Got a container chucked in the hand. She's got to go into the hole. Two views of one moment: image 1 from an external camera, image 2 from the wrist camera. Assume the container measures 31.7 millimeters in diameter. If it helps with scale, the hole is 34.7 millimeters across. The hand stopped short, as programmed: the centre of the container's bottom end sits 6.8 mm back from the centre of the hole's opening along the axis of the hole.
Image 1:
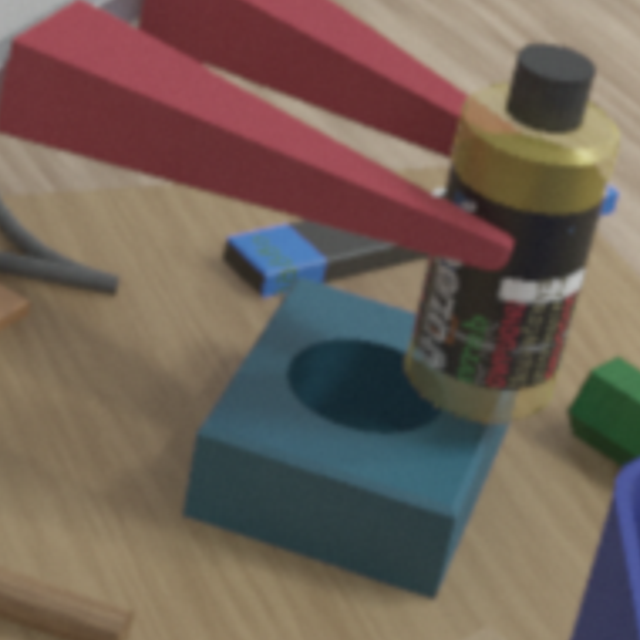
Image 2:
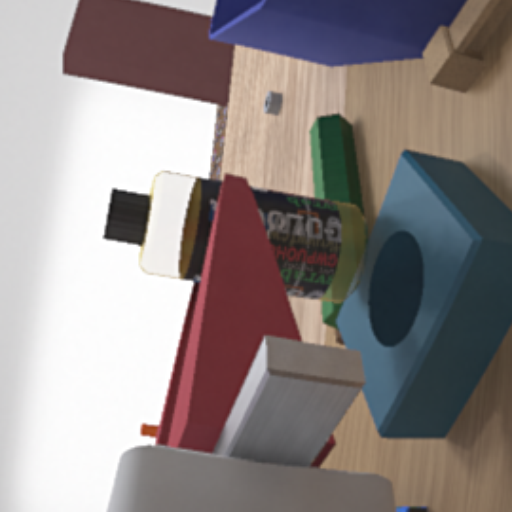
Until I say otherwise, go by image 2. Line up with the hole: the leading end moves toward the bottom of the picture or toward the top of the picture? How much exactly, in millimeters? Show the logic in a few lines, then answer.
Leading end at x=349, y=254, hole at x=394, y=288
Gap along the axis ≈ 6.8 mm
Pushed straight in, it lands at x=368, y=257
Its miss has a component of 27.7 px toward the top of the picture
Scale that way ≈ 3.23 px/mm
Offset = 27.7 / 3.23 = 8.6 mm
=> down, 8.6 mm

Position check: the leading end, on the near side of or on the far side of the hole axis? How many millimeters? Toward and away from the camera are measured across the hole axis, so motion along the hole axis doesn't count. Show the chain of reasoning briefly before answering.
Image 2: leading end at x=349, y=254, hole at x=394, y=288
Image 1: leading end at x=476, y=383, hole at x=366, y=384
Let g be the gap along the axis, d the offset away from image 2's camera, and s the offset downward in image 2
s ≈ -8.6 mm
In image 2 it looks 15.6 mm out along the axis: 0.89 g + 0.46 d + 0.01 s = 15.6
In image 1 it looks 22.9 mm across the axis (right is positive): 0.93 d - 0.36 s = 22.9
Solving: g = 6.6 mm, d = 21.3 mm
=> far side, 21.3 mm

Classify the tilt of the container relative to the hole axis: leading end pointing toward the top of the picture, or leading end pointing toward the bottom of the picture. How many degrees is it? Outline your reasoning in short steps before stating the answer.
Leading end at x=349, y=254
50 mm back along its center line: x=197, y=229
If it were straight, that would be at x=197, y=229
The difference has a component of 0.0 px toward the bottom of the picture
At about 3.31 px/mm, that's 0.0 / 3.31 = 0.0 mm
Its rear end leans asin(0.0 / 50) = 0° that way
=> 0°

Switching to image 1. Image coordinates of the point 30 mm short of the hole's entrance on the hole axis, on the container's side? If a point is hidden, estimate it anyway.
x=391, y=268

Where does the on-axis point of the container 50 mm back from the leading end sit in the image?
x=526, y=182

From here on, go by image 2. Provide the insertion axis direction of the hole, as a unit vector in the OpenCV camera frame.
[0.96, 0.19, 0.19]

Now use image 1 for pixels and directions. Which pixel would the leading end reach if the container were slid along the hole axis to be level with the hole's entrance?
x=470, y=409

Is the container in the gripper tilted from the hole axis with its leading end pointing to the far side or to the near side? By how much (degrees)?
0°
